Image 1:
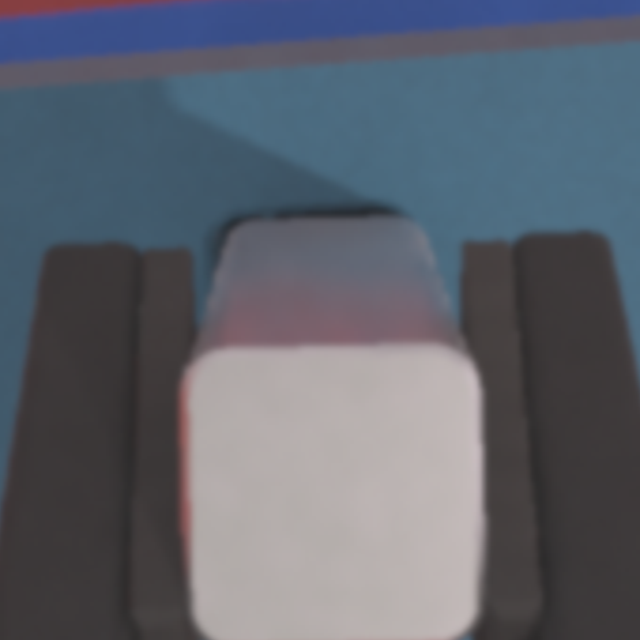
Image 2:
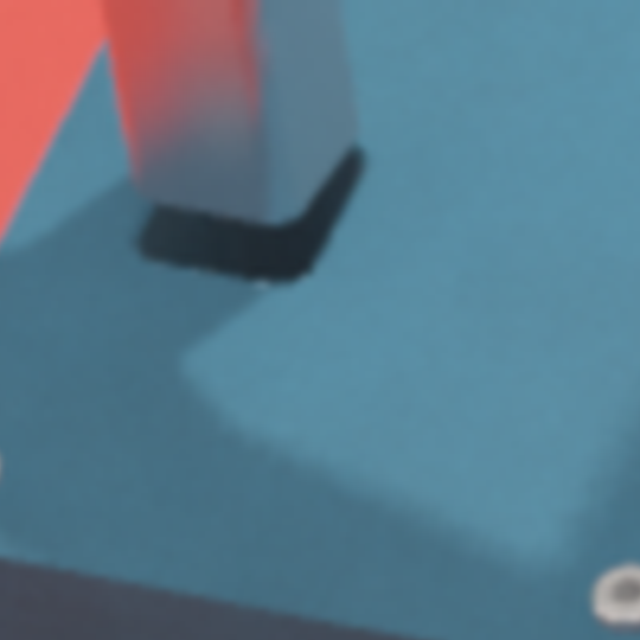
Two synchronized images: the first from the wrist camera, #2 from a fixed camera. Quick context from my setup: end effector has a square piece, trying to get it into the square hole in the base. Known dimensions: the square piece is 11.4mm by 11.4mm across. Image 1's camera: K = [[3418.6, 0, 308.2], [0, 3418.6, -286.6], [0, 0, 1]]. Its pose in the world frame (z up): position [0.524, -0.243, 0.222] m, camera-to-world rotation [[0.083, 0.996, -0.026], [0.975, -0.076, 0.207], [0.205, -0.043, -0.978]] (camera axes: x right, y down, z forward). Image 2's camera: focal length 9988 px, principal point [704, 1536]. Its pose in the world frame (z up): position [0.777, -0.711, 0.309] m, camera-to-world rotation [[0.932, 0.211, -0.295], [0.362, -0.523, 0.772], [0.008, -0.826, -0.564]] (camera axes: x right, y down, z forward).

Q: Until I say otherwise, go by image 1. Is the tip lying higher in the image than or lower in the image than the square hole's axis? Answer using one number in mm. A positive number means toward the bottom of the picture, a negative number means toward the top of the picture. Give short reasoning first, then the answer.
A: Tip at [328, 320], square hole at [316, 315]
Gap along the axis ≈ 2.4 mm
Pushed straight in, it lands at [334, 313]
Its miss has a component of 2.4 px toward the top of the picture
Scale that way ≈ 17.66 px/mm
Offset = 2.4 / 17.66 = 0.1 mm
So: -0.1
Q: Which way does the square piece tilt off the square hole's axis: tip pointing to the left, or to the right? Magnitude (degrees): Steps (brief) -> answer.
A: Tip at [328, 320]
50 mm back along its center line: [331, 451]
If it were straight, that would be at [150, 516]
The difference has a component of 178.3 px to the right
At about 23.75 px/mm, that's 178.3 / 23.75 = 7.5 mm
Its rear end leans asin(7.5 / 50) = 9° that way, so its tip points to the left
So: left, 9°
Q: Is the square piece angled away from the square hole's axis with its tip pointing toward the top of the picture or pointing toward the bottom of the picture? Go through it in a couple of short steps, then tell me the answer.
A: Tip at [328, 320]
50 mm back along its center line: [331, 451]
If it were straight, that would be at [150, 516]
The difference has a component of 67.3 px toward the top of the picture
At about 24.16 px/mm, that's 67.3 / 24.16 = 2.8 mm
Its rear end leans asin(2.8 / 50) = 3° that way, so its tip points toward the bottom of the picture
So: down
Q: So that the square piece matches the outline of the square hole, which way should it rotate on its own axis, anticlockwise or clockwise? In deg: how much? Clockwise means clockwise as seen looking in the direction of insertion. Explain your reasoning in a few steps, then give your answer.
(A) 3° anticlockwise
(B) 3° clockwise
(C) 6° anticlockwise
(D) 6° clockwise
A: Across its tip, its midline runs from [226, 322] to [429, 317]
Matched to the square hole, that would run from [227, 328] to [429, 311]
So it's rolled about 3° clockwise
So: A
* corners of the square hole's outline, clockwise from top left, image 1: [207, 219], [409, 205], [427, 412], [224, 424]
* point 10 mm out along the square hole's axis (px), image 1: [288, 345]
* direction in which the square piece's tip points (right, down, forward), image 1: [0.00, 0.07, 1.00]
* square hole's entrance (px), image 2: [248, 200]
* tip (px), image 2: [248, 161]
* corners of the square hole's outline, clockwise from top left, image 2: [196, 117], [370, 149], [302, 285], [126, 252]
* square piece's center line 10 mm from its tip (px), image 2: [225, 28]
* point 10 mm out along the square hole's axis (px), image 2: [223, 86]
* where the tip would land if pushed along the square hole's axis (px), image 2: [254, 188]
